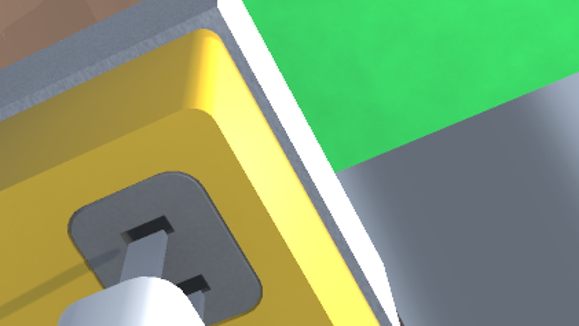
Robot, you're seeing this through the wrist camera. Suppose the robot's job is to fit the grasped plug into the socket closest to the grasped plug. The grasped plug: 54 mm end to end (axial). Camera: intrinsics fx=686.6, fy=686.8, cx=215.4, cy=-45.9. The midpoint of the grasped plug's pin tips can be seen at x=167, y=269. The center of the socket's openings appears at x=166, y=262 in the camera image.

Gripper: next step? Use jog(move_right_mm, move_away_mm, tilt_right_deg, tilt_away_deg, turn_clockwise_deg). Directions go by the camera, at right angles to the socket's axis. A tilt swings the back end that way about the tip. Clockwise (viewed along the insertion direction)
jog(-0.4, 0.3, 1, 1, 0)
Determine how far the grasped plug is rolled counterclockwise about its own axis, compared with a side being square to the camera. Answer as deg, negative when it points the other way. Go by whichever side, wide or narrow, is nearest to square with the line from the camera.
36
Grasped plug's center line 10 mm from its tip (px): x=159, y=317
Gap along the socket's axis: 2 mm
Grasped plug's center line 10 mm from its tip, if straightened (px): x=160, y=318
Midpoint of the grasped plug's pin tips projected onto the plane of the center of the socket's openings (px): x=168, y=261
